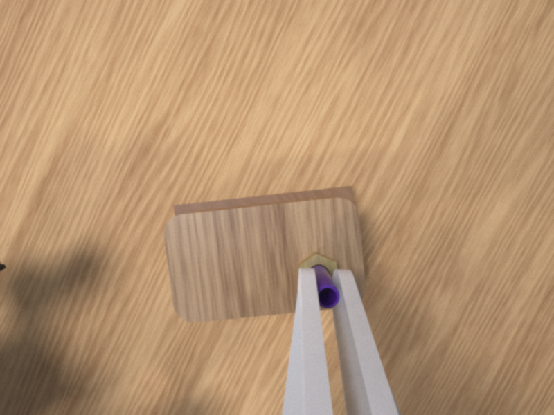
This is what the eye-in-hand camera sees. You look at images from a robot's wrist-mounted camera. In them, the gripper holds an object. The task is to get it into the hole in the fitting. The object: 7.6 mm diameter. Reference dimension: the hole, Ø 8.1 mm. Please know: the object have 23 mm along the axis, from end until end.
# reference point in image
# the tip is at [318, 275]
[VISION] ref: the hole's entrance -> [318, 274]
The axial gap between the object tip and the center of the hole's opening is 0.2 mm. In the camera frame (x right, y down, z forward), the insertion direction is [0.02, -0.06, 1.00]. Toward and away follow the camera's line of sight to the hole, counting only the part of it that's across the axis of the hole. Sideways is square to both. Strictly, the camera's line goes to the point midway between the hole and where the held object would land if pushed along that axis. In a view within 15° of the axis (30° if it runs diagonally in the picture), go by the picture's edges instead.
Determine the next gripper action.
It's lined up and straight, so push it straight in.
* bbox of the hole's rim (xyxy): [308, 264, 329, 284]
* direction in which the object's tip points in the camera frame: [0.02, -0.06, 1.00]
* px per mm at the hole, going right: 2.6
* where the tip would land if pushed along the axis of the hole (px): [318, 274]
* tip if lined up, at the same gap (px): [318, 275]
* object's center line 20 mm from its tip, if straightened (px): [326, 293]
